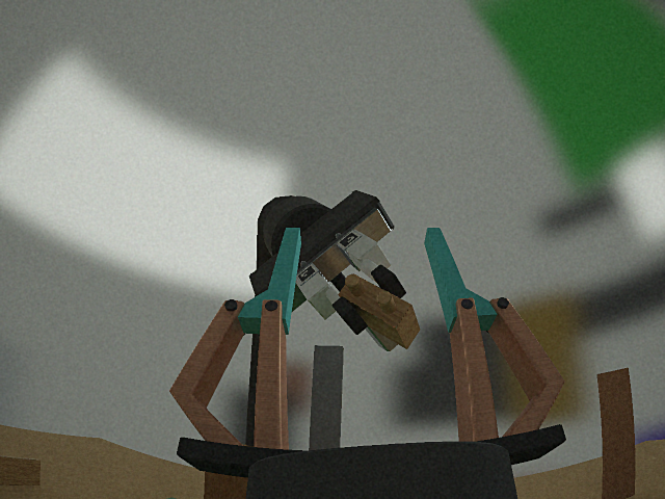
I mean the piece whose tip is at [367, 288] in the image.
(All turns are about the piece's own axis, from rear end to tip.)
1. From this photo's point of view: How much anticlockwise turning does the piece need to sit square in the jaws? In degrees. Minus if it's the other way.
-16.2
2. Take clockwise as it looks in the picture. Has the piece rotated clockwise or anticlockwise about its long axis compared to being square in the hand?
Anticlockwise
